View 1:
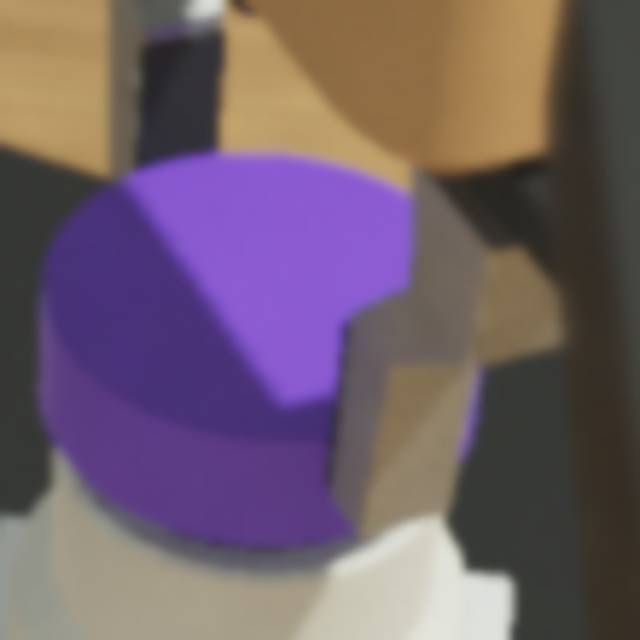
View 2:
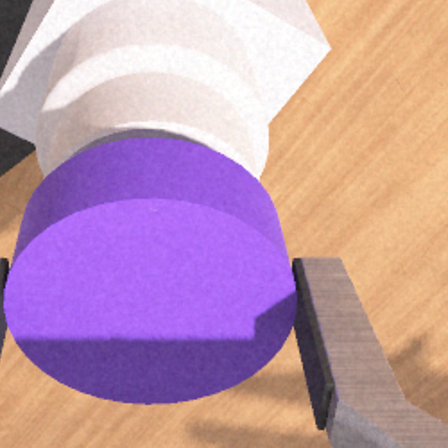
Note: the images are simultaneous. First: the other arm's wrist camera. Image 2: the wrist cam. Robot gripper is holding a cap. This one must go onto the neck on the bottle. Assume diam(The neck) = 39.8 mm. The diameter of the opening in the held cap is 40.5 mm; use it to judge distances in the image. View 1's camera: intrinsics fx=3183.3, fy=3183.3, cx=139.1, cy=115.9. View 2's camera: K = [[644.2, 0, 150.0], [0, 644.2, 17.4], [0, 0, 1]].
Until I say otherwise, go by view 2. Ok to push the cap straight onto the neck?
Yes. It's lined up and straight, so slide it straight on.
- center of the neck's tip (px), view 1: [253, 438]
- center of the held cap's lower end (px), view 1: [256, 394]
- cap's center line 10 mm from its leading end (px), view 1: [262, 318]
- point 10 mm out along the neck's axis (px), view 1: [259, 363]
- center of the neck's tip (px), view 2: [151, 218]
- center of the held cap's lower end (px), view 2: [150, 242]
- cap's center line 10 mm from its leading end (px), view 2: [150, 291]
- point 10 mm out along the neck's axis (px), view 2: [151, 262]
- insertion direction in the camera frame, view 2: [0.01, -0.43, 0.90]
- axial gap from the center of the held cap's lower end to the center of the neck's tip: 5.7 mm
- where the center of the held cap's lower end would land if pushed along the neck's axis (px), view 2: [150, 218]
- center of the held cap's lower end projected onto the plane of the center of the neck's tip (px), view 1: [252, 436]
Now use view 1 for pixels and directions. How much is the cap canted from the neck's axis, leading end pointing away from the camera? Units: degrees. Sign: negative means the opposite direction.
0
